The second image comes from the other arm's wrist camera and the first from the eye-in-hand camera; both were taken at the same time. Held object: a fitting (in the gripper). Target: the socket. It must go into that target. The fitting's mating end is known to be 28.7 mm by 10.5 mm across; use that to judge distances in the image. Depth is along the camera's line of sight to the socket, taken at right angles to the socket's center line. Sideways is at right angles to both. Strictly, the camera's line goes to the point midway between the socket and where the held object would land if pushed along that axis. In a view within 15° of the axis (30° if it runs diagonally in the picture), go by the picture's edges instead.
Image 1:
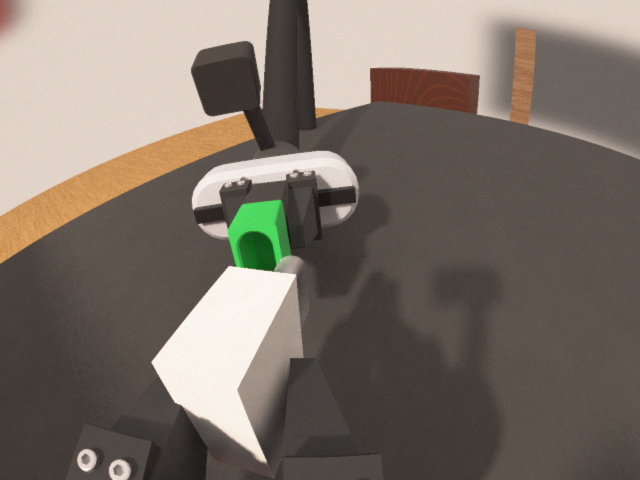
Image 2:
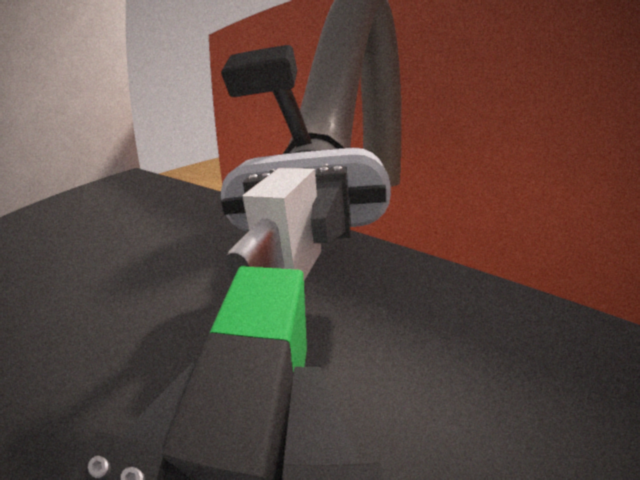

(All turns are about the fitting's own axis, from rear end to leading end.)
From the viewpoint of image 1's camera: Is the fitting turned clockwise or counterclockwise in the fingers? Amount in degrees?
Counterclockwise, 2 degrees
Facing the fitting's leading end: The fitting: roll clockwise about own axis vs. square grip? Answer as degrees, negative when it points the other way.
+2
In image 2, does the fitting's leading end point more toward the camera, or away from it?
Toward
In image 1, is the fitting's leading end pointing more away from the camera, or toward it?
Away
